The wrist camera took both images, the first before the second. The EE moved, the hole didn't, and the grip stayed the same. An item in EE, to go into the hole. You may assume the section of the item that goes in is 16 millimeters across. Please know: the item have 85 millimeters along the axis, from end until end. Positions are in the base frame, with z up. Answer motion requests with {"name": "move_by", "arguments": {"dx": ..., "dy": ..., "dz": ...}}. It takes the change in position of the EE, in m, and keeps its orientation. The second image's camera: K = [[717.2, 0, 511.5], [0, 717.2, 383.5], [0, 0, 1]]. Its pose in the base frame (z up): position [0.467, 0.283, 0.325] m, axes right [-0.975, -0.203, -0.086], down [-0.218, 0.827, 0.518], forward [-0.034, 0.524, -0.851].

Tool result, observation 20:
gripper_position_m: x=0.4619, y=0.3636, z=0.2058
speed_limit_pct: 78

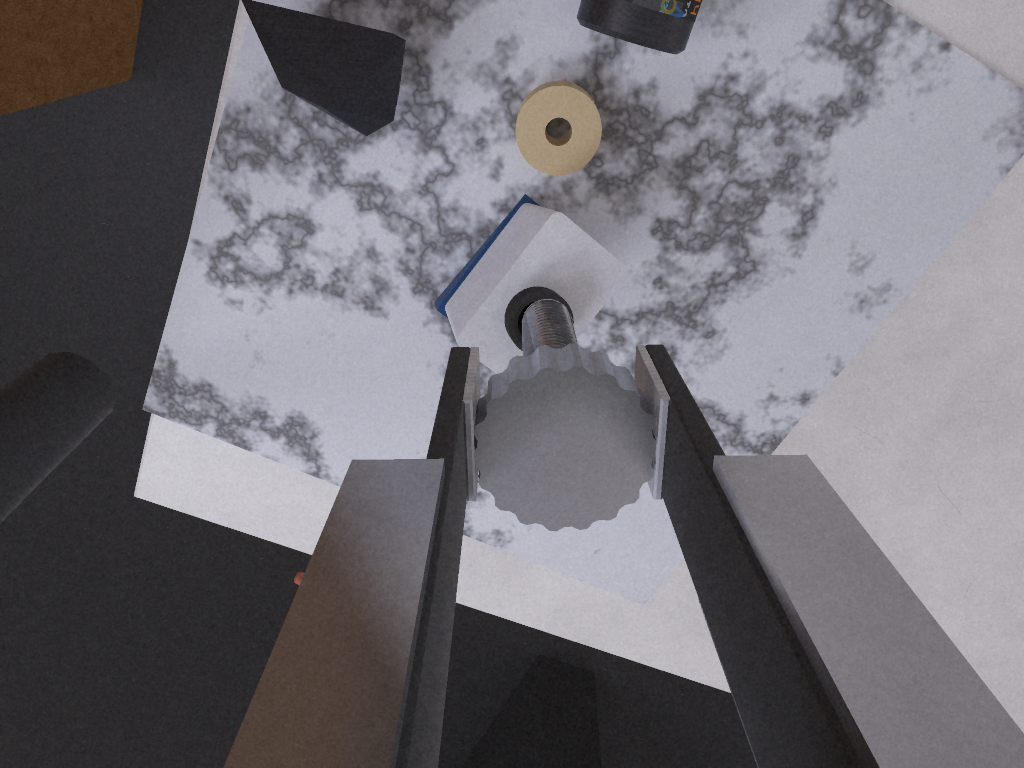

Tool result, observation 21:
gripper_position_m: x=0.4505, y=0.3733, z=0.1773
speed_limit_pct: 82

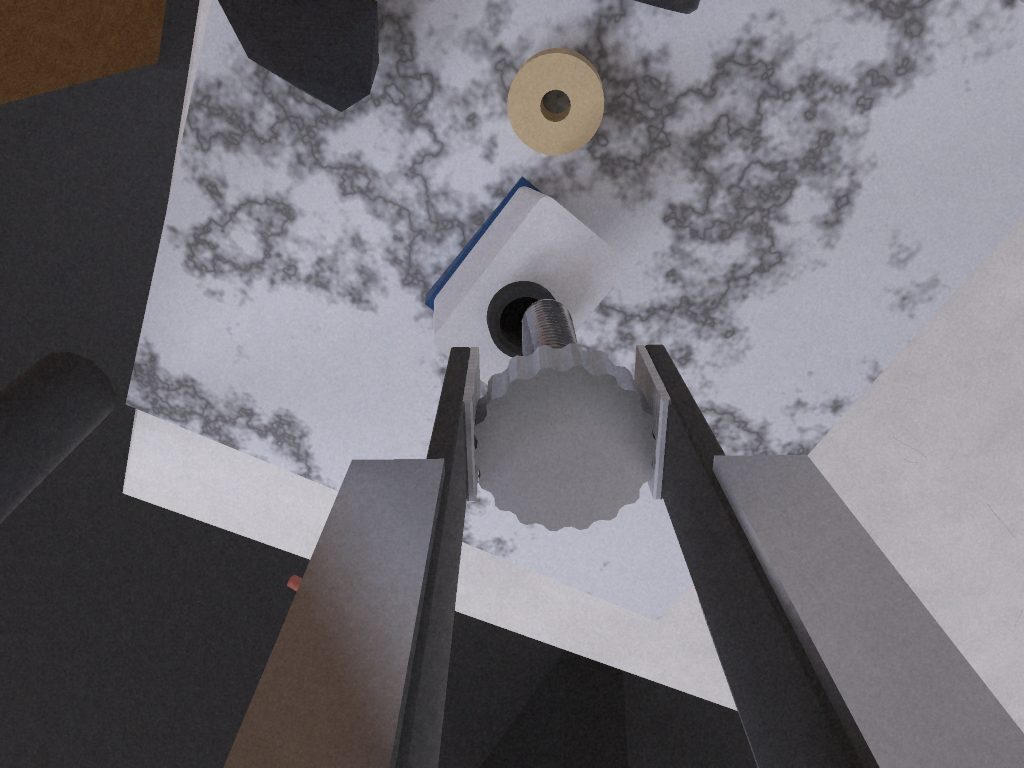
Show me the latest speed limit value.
82%

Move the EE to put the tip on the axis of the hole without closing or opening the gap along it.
{"name": "move_by", "arguments": {"dx": 0.0047, "dy": 0.0033, "dz": 0.0015}}

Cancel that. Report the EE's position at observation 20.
x=0.4619, y=0.3636, z=0.2058
